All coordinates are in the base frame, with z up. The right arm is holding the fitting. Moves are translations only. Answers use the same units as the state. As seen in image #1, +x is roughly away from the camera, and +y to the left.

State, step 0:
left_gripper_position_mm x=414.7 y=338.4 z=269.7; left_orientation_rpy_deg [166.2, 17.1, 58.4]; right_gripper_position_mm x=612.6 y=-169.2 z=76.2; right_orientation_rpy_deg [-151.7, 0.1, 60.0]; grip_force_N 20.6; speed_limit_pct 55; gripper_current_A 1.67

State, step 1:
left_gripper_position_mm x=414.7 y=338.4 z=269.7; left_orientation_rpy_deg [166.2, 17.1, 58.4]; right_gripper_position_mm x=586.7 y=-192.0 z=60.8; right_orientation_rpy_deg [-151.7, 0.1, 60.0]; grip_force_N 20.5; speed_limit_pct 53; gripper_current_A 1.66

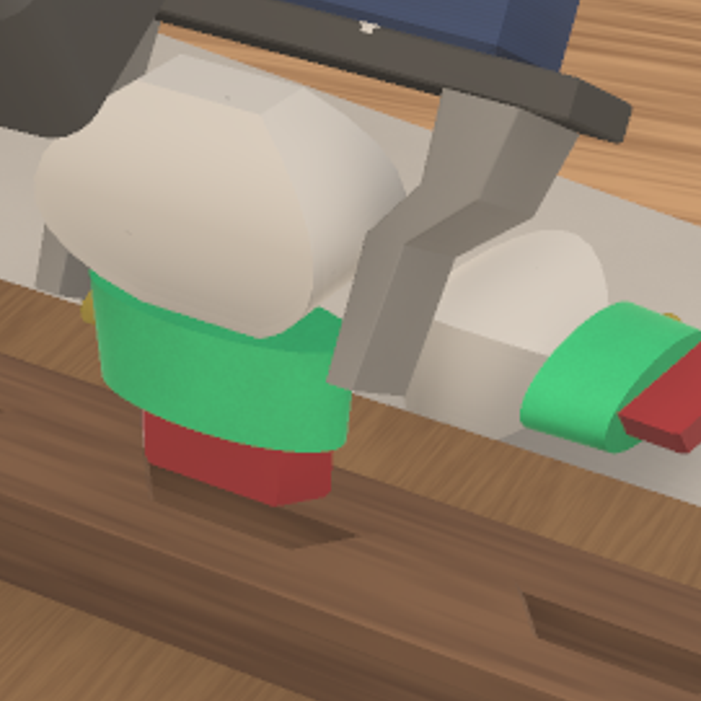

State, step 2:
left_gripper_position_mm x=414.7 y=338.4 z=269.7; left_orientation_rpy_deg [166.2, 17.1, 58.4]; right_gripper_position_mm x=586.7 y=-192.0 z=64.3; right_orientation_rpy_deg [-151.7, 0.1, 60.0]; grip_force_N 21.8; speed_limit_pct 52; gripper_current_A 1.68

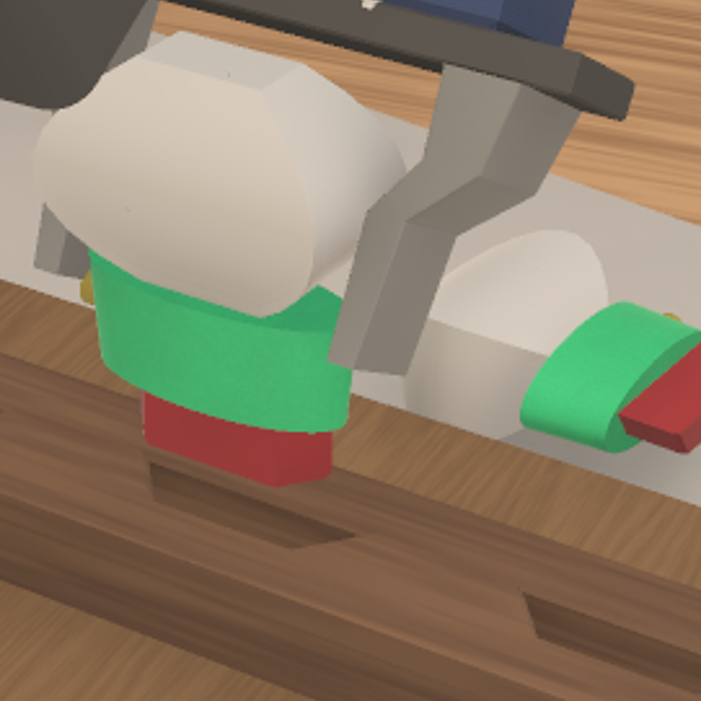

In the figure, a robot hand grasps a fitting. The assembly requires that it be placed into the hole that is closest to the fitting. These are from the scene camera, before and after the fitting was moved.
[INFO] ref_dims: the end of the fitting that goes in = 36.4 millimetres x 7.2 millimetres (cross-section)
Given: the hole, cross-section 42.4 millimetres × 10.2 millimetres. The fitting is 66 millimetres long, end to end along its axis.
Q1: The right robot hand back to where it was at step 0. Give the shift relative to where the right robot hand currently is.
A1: x=25.9 y=22.8 z=11.9
